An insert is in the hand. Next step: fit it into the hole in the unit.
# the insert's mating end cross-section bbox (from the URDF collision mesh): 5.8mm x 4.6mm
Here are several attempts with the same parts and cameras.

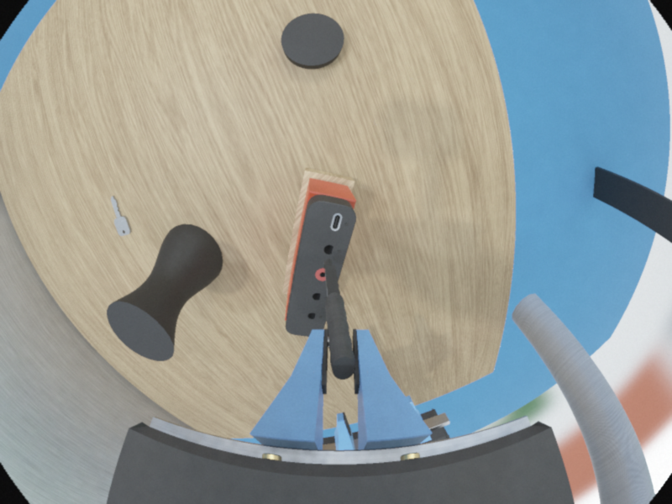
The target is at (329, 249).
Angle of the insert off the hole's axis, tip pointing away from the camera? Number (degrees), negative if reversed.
0.0
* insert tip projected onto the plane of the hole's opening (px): (327, 254)
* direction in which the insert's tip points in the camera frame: [-0.10, -0.47, 0.87]

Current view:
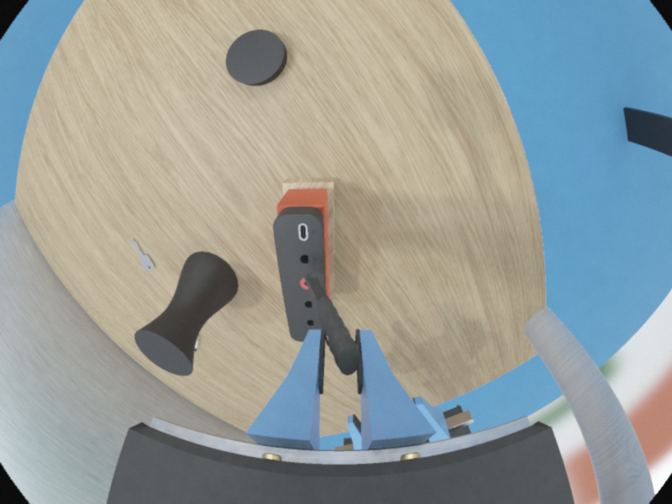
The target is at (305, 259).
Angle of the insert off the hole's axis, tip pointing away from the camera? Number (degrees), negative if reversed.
14.5
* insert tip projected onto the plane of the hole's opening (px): (310, 268)
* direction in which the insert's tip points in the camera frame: [-0.29, -0.30, 0.91]

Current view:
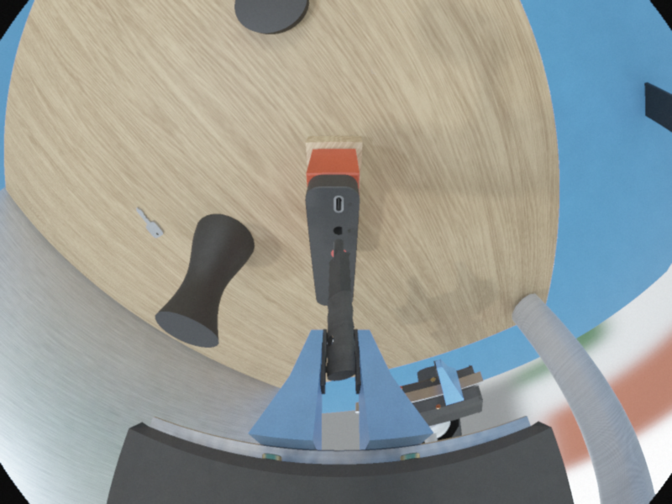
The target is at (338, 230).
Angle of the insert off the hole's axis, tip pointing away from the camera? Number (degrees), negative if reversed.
0.3
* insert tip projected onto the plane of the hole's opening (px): (338, 229)
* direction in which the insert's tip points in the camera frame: [-0.01, -0.69, 0.72]

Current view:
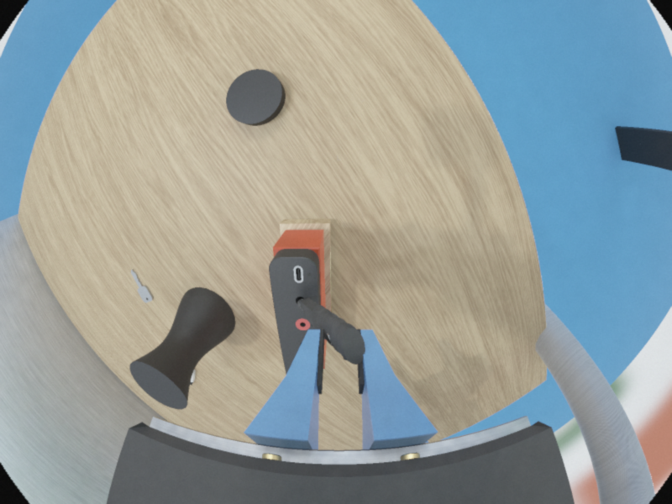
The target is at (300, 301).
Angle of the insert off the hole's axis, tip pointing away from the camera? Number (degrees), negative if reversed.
25.4
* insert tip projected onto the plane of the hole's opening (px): (302, 300)
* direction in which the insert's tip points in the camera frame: [-0.38, -0.01, 0.93]

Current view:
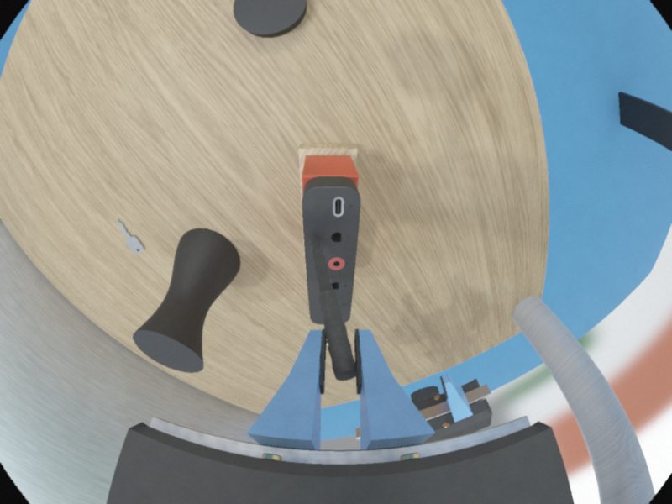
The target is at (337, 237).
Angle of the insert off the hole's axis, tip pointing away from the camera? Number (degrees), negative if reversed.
-8.9
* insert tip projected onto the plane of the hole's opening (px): (315, 239)
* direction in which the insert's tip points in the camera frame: [-0.21, -0.71, 0.67]
